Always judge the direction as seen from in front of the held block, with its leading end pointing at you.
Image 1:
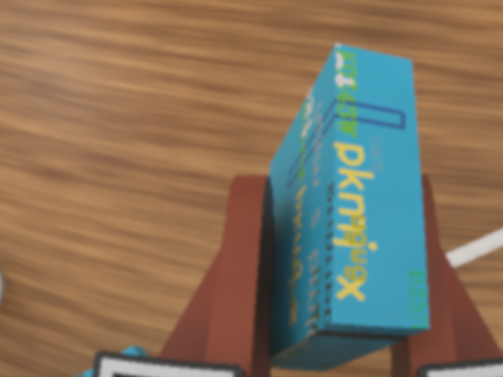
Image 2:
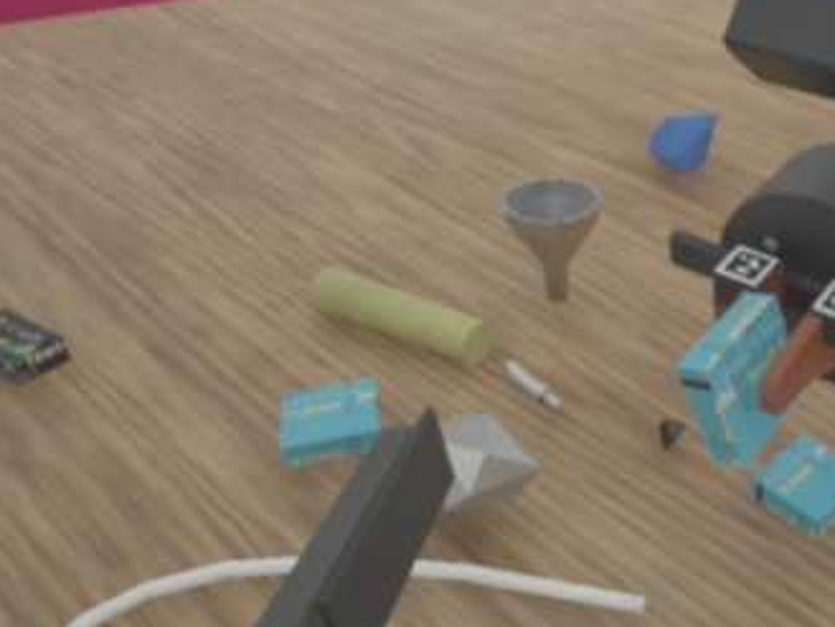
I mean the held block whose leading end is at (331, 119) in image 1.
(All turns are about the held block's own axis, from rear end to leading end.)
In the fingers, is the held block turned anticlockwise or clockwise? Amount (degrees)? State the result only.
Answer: 19° anticlockwise

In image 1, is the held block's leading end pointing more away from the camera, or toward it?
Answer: Away
